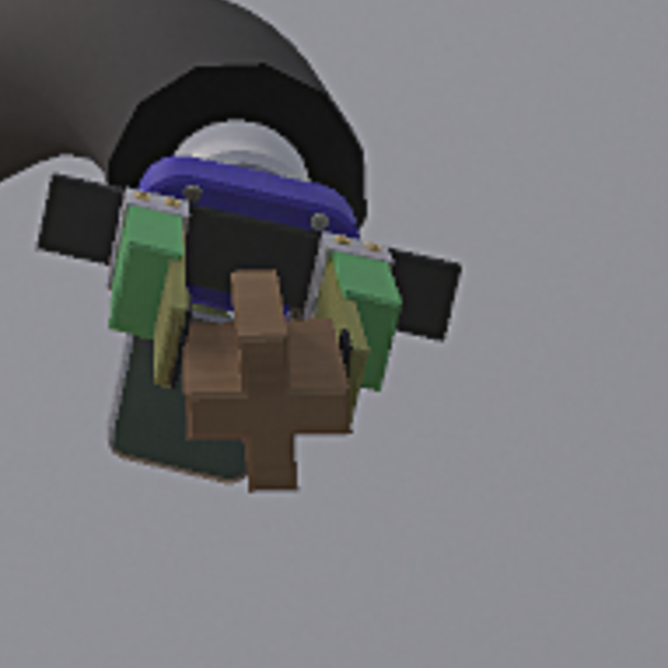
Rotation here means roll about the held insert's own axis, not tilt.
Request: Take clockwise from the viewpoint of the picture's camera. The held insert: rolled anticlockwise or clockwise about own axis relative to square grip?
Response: Anticlockwise
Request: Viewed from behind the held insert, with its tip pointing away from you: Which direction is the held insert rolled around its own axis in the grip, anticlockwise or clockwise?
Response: Clockwise
